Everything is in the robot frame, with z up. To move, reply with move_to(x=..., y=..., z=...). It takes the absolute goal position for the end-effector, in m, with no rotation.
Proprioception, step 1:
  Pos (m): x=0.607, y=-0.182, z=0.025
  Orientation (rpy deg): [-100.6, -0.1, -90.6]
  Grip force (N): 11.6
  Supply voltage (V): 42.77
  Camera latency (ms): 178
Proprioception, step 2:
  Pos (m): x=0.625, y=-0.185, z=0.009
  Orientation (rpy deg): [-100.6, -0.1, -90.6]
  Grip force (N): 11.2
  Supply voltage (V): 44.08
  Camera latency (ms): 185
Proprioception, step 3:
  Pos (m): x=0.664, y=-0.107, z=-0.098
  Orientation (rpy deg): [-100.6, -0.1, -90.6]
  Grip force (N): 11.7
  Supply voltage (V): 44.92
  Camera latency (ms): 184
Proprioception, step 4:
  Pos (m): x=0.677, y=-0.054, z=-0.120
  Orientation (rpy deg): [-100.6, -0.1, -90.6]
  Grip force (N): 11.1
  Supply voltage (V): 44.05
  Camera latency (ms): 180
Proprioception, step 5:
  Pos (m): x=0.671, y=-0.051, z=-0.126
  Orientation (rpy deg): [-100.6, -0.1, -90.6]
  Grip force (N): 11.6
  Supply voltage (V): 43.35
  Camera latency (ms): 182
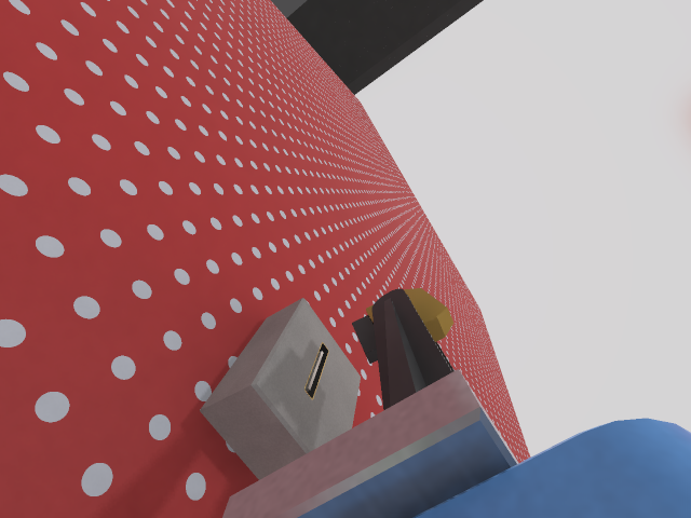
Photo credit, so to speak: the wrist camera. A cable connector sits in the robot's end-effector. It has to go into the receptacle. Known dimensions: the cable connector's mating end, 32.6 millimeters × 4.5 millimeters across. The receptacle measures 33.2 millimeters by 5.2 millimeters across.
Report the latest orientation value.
[-100.6, -0.1, -90.6]
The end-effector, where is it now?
x=0.671, y=-0.051, z=-0.126
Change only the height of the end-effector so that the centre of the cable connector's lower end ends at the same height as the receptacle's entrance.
move_to(x=0.671, y=-0.051, z=-0.150)
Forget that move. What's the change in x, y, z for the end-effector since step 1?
x=0.064, y=0.131, z=-0.151
